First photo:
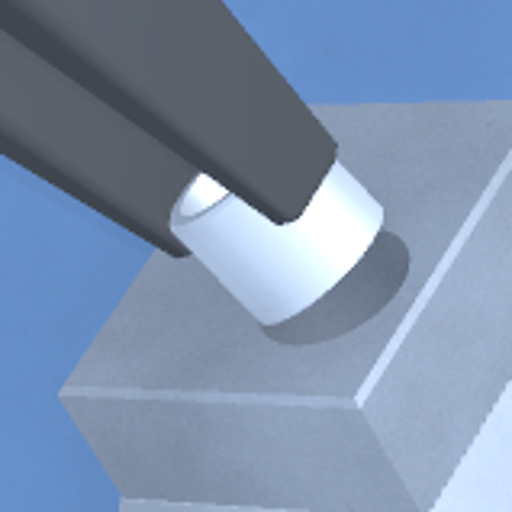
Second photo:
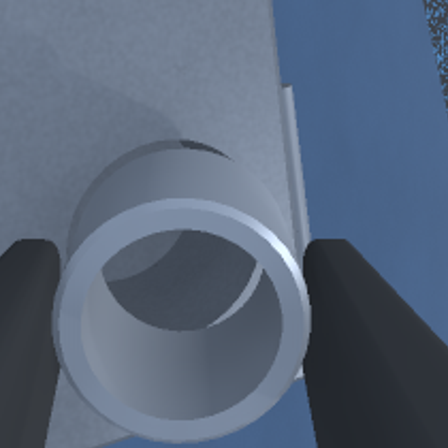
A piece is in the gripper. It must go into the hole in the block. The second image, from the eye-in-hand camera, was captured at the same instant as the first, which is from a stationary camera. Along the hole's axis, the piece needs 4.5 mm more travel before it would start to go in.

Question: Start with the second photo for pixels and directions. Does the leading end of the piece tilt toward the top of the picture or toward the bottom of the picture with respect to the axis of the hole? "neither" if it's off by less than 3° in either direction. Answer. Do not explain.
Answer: neither

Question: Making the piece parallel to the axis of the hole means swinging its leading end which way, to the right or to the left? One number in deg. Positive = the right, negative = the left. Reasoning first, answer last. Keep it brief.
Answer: Leading end at (182, 252)
10 mm back along its center line: (182, 286)
If it were straight, that would be at (217, 280)
The difference has a component of 32.7 px to the left
At about 9.08 px/mm, that's 32.7 / 9.08 = 3.6 mm
Its rear end leans asin(3.6 / 10) = 21° that way, so its leading end points to the right
=> -21
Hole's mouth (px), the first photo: (332, 286)
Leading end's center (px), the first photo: (320, 264)
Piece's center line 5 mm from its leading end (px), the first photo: (297, 240)
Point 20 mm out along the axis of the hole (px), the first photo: (275, 187)
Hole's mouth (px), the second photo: (168, 241)
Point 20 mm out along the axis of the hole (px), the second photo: (238, 298)
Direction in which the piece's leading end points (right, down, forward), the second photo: [-0.05, -0.15, 0.99]
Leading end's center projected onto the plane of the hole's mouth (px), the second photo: (168, 241)
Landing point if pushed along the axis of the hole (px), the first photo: (332, 286)

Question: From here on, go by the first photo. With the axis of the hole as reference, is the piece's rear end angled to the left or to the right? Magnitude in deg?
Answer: 13° left

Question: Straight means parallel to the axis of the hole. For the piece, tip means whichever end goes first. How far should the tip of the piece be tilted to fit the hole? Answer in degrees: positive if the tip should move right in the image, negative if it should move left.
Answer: -13°
